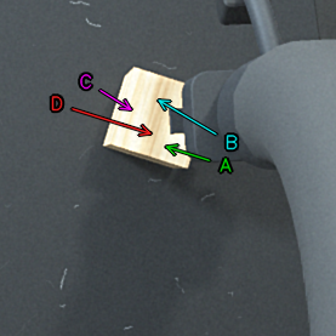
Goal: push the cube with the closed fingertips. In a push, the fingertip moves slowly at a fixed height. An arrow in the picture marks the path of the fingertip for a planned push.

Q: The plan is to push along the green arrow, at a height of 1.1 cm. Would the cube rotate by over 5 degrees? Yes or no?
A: Yes
